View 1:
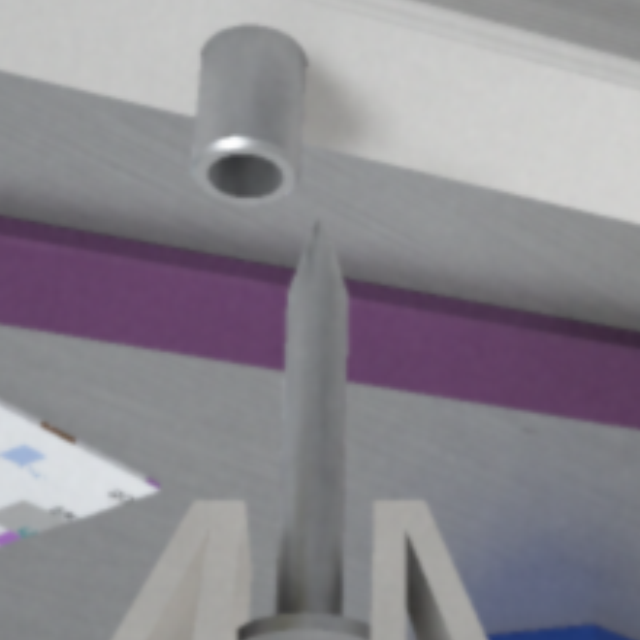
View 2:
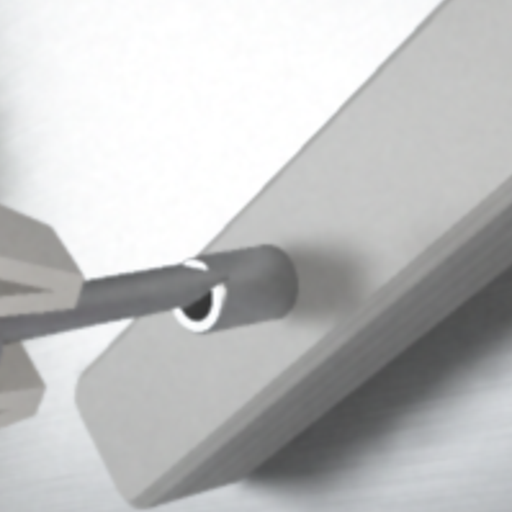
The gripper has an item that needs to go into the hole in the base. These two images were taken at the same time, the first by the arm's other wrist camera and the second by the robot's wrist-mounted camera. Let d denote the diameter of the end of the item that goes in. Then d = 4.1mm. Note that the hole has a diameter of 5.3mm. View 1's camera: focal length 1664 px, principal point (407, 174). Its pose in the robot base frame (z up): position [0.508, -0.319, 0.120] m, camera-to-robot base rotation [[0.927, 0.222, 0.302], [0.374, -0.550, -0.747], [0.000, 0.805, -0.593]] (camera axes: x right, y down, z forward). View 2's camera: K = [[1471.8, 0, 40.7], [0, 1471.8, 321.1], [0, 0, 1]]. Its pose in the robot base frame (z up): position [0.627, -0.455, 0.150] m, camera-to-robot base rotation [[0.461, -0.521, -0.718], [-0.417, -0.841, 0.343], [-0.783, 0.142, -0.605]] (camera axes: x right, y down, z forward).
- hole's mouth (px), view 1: (245, 176)
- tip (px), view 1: (319, 221)
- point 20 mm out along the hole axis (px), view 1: (227, 434)
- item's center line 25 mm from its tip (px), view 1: (310, 557)
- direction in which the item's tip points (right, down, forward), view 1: [-0.01, -0.82, 0.57]
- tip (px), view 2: (226, 276)
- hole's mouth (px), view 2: (194, 295)
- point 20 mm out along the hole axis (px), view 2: (32, 325)
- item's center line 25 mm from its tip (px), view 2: (19, 316)
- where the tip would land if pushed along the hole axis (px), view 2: (236, 274)
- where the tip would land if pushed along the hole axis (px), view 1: (320, 206)
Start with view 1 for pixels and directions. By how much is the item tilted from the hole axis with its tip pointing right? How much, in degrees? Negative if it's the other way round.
-0.5
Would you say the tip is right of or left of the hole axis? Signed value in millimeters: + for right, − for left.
5.4
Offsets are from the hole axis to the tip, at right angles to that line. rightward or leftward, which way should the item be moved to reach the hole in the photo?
leftward
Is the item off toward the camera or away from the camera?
away from the camera
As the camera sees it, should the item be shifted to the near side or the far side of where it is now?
the near side
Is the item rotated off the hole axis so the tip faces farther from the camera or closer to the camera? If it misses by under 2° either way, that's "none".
none
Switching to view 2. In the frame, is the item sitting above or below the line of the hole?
Above
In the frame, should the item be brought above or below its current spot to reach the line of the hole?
Below
